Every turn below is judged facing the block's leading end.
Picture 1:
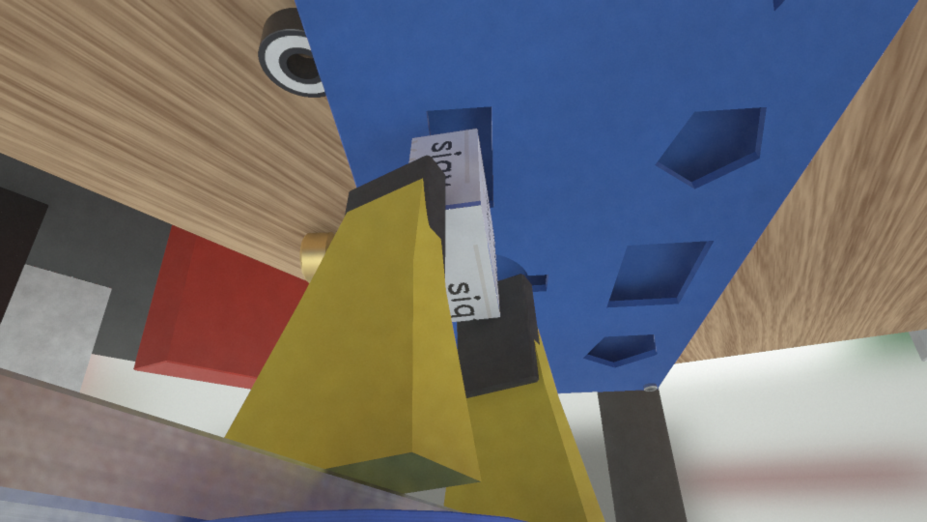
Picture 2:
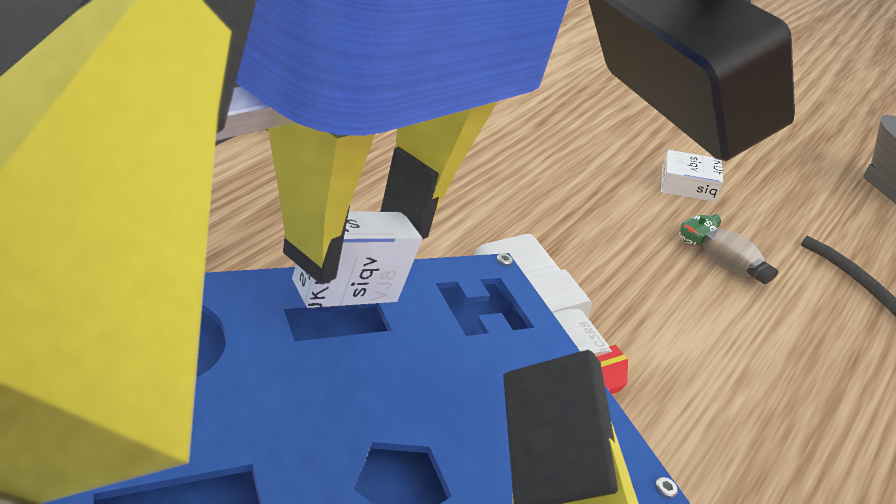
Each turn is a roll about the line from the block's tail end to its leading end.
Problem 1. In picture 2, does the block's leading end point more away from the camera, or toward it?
away

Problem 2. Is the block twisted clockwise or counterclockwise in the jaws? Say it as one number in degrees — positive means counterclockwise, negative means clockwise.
20
